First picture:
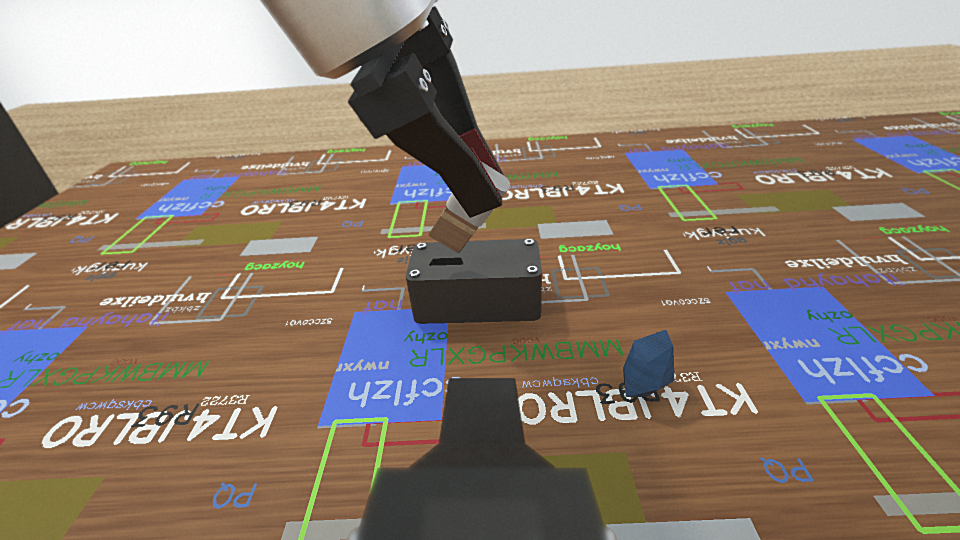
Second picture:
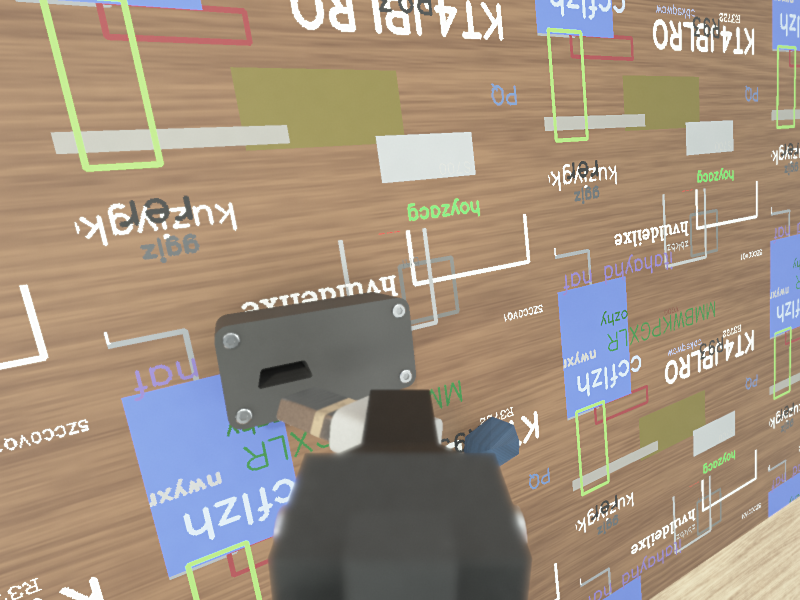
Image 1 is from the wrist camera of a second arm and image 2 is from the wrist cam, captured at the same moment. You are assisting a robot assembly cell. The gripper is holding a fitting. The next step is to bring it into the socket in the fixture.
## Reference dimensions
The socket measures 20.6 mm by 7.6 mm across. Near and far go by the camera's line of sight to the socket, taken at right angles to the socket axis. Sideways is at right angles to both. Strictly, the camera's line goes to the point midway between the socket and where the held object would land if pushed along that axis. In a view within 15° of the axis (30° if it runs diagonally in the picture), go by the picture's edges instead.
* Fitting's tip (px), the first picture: (445, 241)
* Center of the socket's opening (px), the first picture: (446, 261)
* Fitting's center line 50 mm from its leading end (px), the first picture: (489, 176)
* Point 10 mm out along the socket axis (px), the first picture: (444, 247)
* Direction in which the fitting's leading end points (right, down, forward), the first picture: [-0.49, 0.61, 0.62]
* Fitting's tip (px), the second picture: (298, 401)
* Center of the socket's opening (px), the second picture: (284, 373)
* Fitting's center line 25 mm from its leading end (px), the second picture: (354, 422)
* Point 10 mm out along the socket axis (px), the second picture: (288, 380)
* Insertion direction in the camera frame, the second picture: [-0.40, -0.10, 0.91]
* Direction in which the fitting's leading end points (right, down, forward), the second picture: [-0.84, -0.15, 0.52]
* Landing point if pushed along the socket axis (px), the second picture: (290, 386)
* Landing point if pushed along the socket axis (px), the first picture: (448, 266)

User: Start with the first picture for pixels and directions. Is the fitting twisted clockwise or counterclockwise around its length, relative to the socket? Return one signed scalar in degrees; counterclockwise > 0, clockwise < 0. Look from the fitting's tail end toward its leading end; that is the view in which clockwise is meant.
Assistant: -9.7

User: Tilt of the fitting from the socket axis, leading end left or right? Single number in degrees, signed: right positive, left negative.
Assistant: -30.8

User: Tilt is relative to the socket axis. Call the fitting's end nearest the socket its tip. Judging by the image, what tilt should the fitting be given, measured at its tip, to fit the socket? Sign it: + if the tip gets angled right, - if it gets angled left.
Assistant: 30.8°

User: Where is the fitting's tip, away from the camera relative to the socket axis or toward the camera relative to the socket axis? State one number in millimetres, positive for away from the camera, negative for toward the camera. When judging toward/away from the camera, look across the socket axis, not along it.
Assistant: -5.7

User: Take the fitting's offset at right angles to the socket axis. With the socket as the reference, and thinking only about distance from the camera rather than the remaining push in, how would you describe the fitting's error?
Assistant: Closer to the camera than the target

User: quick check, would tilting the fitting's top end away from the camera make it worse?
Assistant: no

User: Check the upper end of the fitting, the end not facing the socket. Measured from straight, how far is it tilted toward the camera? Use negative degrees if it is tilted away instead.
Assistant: 15.8°
